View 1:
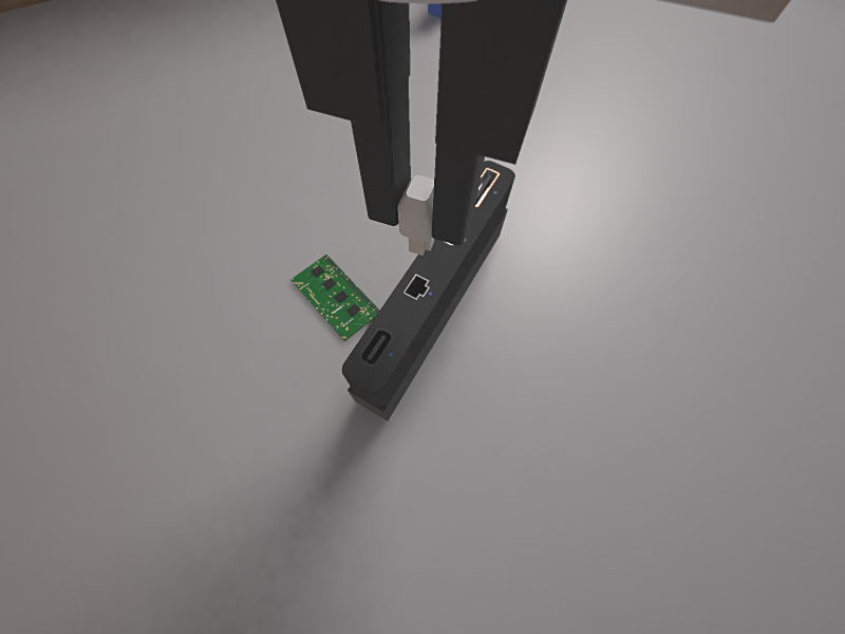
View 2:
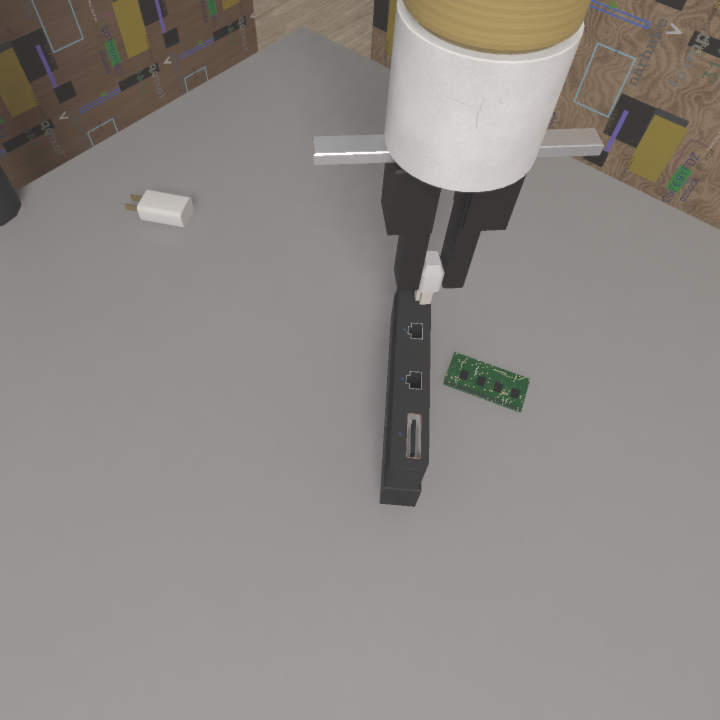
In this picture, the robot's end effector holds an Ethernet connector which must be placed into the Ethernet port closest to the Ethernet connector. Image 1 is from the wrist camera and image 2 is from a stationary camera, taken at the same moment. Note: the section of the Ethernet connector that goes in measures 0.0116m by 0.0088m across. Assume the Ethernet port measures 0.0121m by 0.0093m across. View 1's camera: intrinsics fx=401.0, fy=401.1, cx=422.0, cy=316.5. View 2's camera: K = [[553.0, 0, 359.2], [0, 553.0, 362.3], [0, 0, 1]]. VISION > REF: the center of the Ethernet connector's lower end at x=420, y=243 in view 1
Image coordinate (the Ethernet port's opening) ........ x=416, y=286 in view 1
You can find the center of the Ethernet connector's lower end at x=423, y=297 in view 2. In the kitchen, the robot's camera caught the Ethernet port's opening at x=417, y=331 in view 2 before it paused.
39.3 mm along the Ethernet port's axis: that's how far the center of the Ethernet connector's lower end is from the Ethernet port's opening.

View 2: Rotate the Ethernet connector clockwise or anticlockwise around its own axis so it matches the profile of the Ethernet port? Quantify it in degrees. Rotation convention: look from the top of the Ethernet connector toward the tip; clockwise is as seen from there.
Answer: 11° clockwise
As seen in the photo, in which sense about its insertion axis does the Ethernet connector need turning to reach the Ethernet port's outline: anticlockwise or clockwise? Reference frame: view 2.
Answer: clockwise
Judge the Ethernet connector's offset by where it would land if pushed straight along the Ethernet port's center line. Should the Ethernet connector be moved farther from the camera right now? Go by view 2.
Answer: Yes
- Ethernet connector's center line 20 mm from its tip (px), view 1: x=420, y=214
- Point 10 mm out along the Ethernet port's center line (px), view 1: x=416, y=277
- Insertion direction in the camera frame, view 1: [-0.01, 0.40, 0.92]
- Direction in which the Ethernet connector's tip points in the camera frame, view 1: [-0.01, 0.40, 0.92]
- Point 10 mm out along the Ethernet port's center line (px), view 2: x=419, y=322
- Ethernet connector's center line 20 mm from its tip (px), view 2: x=428, y=276
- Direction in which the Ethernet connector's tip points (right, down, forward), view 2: [-0.05, 0.53, 0.85]
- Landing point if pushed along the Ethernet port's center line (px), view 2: x=415, y=333
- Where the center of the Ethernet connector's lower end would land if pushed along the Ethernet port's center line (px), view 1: x=420, y=285
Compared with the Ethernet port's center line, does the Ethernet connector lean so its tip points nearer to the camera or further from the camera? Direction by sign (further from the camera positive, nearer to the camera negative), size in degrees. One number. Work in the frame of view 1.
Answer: 0
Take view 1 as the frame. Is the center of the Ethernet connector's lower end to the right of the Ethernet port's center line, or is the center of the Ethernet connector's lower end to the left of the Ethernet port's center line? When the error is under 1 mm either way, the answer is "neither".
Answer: Right
